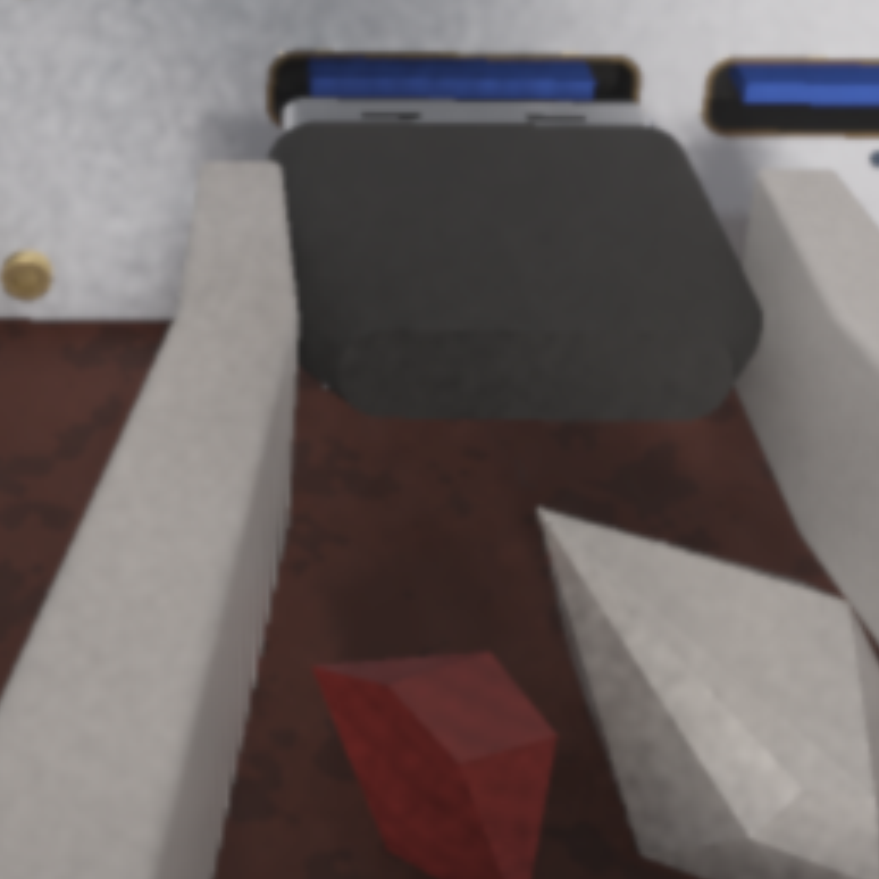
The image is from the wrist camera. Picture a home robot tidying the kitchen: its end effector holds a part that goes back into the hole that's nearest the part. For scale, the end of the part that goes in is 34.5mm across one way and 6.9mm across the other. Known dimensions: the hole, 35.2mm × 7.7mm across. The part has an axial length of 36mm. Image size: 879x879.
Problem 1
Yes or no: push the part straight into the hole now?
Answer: Yes. It's lined up and straight, so guide it straight in.
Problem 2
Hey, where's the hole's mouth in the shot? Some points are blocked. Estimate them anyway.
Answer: (453, 93)
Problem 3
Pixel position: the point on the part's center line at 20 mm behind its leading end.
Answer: (501, 256)
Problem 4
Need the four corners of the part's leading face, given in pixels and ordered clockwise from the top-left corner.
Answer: (283, 97), (652, 102), (645, 167), (280, 162)
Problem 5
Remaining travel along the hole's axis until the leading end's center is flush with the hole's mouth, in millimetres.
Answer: 7.4 mm
